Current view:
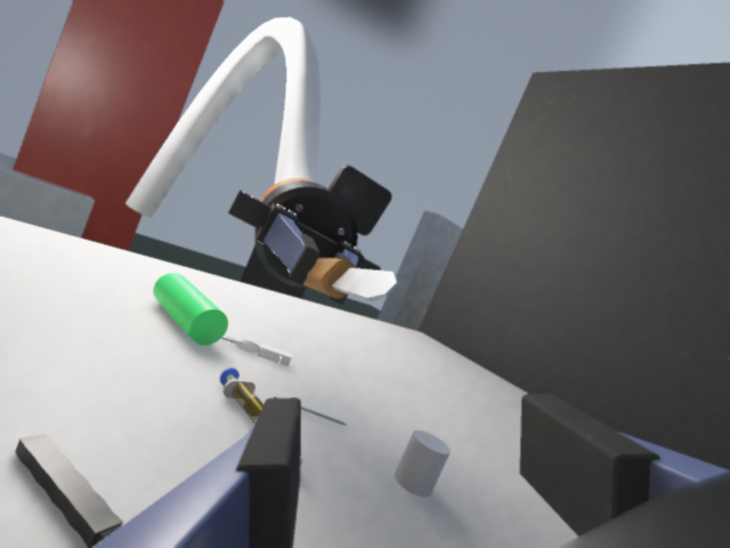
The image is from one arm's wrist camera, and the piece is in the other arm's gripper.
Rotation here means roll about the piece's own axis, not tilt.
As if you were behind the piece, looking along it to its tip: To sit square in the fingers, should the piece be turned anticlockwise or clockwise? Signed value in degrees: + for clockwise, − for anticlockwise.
19
